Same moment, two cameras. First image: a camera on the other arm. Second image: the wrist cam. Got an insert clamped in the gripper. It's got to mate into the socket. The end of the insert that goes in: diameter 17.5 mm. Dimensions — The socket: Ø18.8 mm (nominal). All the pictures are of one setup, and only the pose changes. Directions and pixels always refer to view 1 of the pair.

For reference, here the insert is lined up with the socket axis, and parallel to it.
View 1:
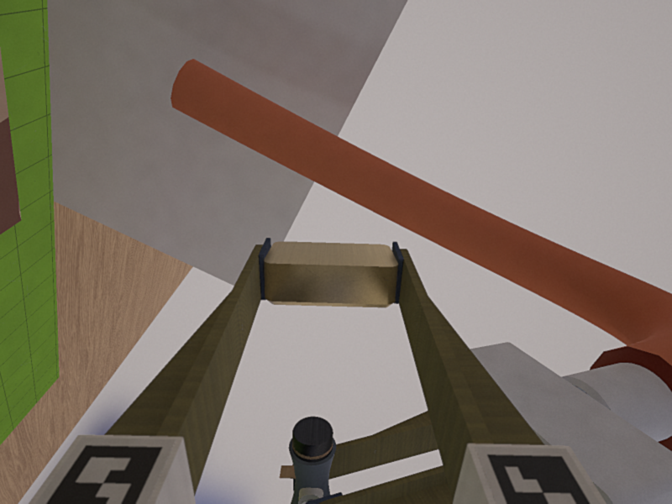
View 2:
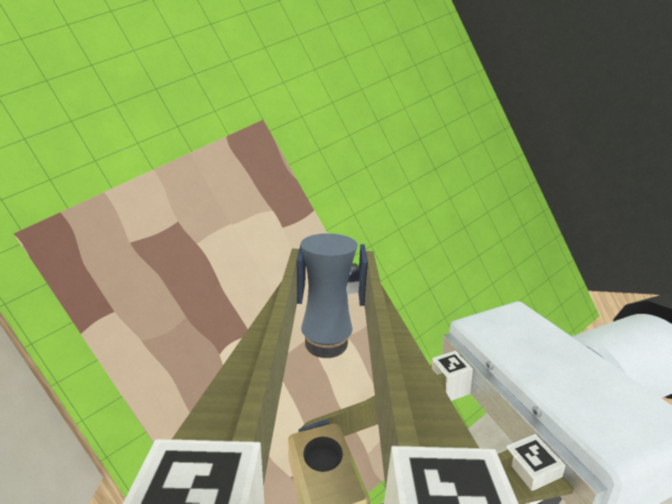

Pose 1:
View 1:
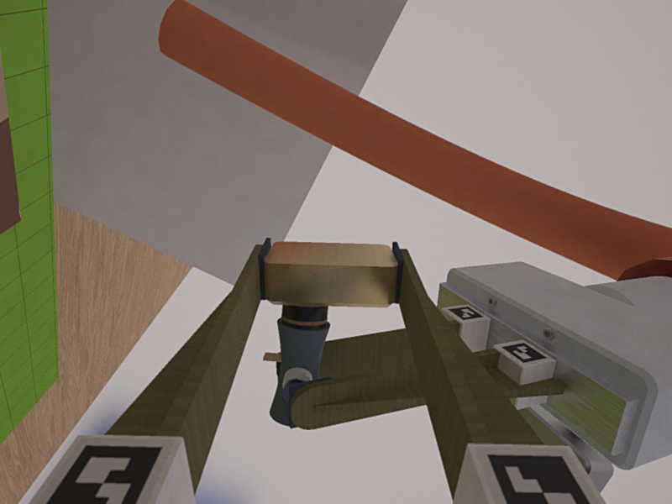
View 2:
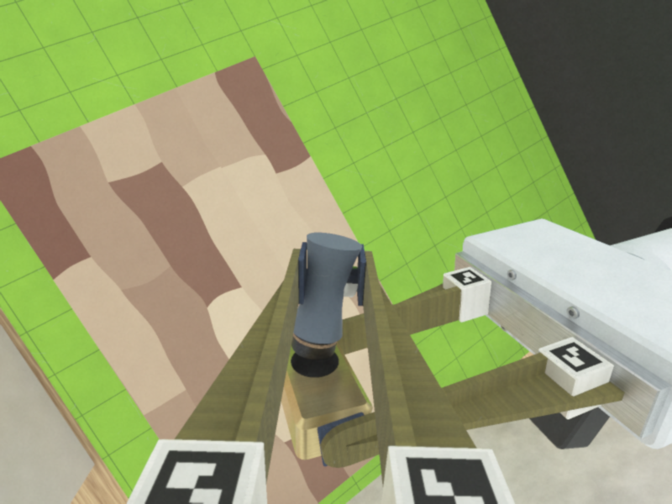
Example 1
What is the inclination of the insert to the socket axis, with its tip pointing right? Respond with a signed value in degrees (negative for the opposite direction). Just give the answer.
4

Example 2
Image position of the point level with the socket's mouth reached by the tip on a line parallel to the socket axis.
(305, 293)
